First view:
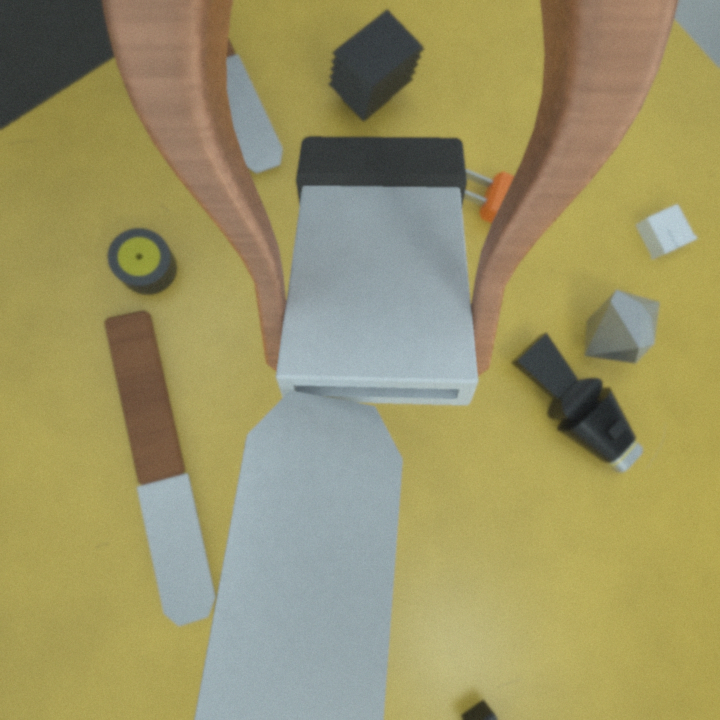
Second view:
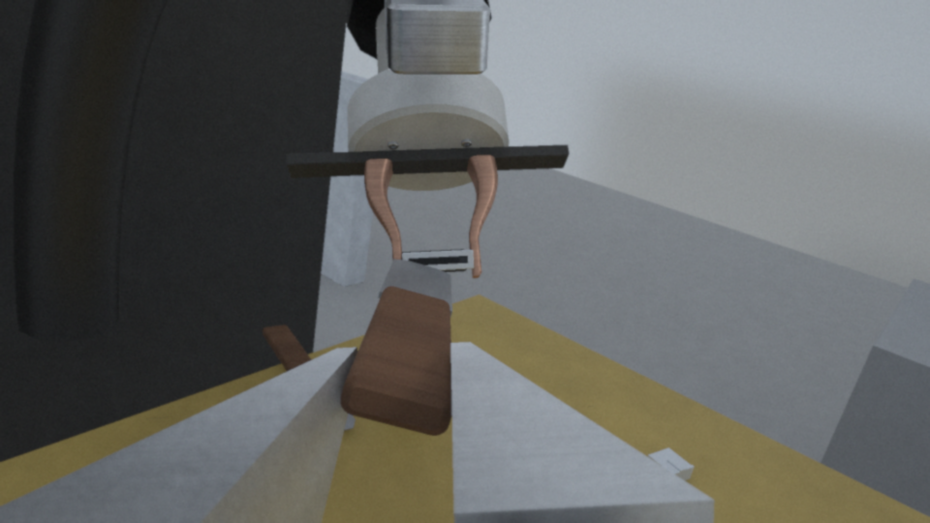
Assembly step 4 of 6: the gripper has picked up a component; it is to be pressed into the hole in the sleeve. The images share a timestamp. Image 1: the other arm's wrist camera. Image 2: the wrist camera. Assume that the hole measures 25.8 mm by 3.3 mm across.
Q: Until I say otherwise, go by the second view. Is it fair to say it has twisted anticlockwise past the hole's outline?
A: No
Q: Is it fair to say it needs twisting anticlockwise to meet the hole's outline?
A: Yes
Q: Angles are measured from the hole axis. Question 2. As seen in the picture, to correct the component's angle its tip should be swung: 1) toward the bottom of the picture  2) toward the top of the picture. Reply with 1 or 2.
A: 1
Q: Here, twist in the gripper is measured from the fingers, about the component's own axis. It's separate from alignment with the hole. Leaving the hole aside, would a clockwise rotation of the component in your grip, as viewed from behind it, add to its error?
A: Yes
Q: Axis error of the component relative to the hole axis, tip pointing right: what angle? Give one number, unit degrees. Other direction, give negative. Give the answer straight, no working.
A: 4
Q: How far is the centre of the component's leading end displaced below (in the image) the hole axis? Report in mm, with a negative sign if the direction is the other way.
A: 2
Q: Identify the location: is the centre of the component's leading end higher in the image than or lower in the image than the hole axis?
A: lower
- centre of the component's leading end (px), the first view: (332, 399)
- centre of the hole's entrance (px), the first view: (376, 392)
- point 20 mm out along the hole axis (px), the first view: (373, 521)
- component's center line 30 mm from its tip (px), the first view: (306, 603)
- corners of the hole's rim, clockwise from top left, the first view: (293, 385), (459, 389), (456, 399), (295, 395)
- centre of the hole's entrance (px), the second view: (438, 260)
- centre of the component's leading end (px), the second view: (422, 265)
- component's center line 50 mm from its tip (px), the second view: (417, 291)
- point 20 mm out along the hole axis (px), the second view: (440, 260)
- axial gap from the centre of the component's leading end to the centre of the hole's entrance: 0 mm
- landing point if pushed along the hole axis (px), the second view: (422, 265)
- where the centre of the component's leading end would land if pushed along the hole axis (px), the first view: (332, 396)
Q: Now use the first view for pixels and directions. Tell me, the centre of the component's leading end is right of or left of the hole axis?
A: left
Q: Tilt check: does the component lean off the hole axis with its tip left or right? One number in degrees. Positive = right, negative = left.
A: 4
